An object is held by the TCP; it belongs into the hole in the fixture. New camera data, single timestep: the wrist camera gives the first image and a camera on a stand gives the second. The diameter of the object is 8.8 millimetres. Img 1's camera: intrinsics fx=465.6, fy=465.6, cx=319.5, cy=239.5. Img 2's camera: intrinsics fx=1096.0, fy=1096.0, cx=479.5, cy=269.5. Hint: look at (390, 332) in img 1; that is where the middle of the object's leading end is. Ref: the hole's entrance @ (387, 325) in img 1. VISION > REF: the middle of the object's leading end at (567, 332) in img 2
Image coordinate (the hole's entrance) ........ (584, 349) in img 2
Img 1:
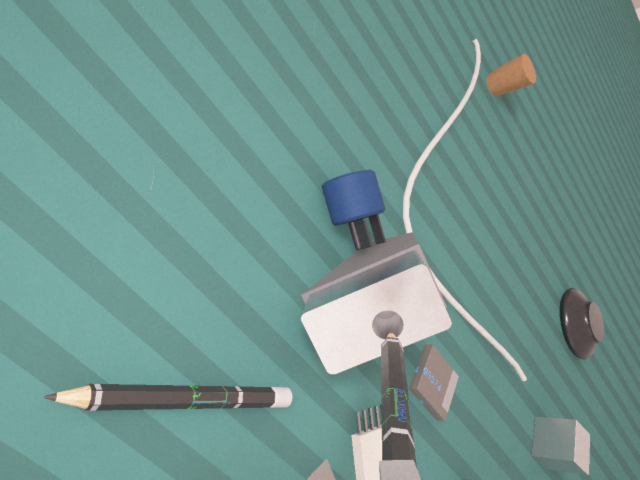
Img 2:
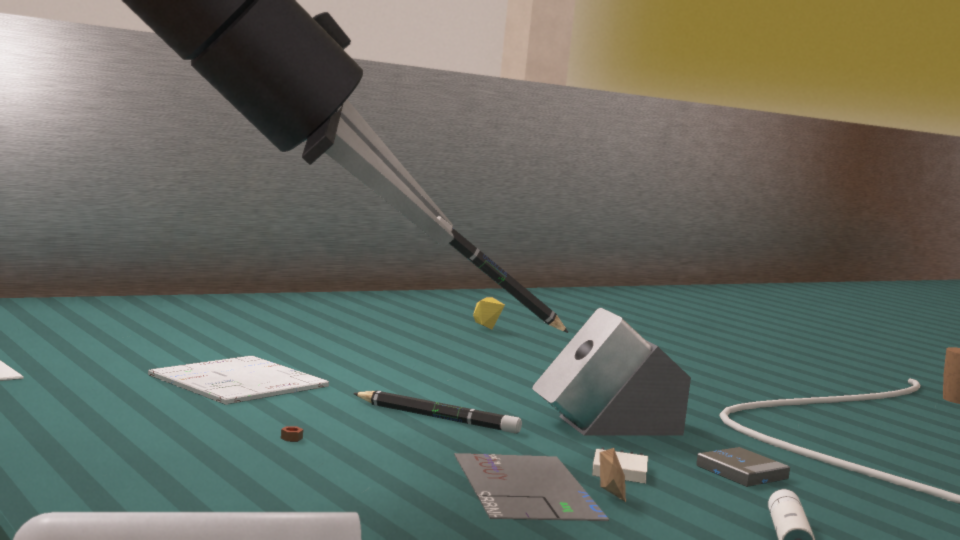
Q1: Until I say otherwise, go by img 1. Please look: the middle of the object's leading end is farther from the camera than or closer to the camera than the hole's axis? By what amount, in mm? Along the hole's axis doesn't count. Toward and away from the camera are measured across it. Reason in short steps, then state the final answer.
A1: Img 1: leading end at (390, 332), hole at (387, 325)
Img 2: leading end at (567, 332), hole at (584, 349)
Let g be the gap along the axis, d the offset away from img 1's camera, and s the offset to the right in img 1
s ≈ 0.8 mm
In img 1 it looks 3.4 mm out along the axis: 0.39 g + 0.92 d = 3.4
In img 2 it looks 13.3 mm out along the axis: 0.89 g - 0.44 d - 0.07 s = 13.3
Solving: g = 13.9 mm, d = -2.2 mm
Final answer: 2.2 mm closer

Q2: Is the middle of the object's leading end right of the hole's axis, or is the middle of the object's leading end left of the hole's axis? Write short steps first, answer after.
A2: Leading end at (390, 332), hole at (387, 325)
Gap along the axis ≈ 13.9 mm
Pushed straight in, it lands at (388, 320)
Its miss has a component of 1.7 px right
Scale that way ≈ 2.21 px/mm
Offset = 1.7 / 2.21 = 0.8 mm
Final answer: right

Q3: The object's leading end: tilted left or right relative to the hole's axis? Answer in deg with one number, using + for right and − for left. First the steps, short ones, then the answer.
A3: Leading end at (390, 332)
50 mm back along its center line: (395, 397)
If it were straight, that would be at (402, 396)
The difference has a component of 7.3 px left
At about 3.13 px/mm, that's 7.3 / 3.13 = 2.3 mm
Its tail end leans asin(2.3 / 50) = 3° that way, so its leading end points right
Final answer: 3

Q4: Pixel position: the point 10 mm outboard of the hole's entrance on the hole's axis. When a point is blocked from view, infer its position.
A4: (389, 334)

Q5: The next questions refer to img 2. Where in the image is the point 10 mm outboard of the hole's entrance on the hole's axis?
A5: (572, 339)

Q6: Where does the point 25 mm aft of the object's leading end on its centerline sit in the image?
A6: (536, 306)

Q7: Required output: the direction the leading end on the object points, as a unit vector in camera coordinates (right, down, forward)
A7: [0.73, 0.60, 0.33]

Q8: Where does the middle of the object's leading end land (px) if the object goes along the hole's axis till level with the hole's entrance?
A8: (584, 347)
